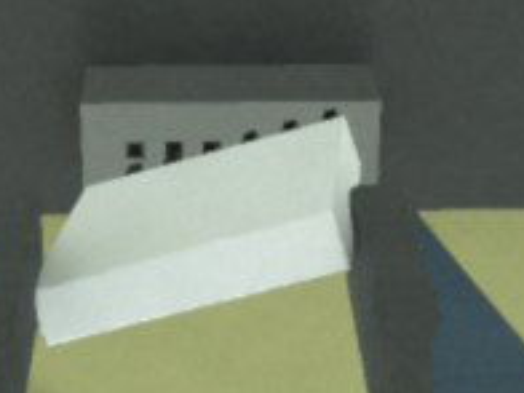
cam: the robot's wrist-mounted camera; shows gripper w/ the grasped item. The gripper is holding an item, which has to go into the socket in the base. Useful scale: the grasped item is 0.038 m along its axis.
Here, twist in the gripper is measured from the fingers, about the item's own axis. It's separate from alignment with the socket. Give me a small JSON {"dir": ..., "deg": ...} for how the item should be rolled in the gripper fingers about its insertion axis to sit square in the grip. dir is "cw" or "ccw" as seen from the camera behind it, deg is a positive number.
{"dir": "cw", "deg": 19}

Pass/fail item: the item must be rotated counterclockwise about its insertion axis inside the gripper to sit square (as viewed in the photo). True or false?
False

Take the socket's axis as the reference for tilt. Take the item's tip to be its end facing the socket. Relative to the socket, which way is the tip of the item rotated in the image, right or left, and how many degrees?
Right, 8 degrees

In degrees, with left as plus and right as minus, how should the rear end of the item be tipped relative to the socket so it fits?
-8°

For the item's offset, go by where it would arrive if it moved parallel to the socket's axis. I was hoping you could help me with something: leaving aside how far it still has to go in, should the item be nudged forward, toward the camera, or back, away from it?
back

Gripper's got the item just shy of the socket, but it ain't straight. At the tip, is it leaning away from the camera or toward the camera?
Away

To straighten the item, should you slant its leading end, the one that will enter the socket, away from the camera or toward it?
toward

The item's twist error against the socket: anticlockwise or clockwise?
The twist error is anticlockwise.
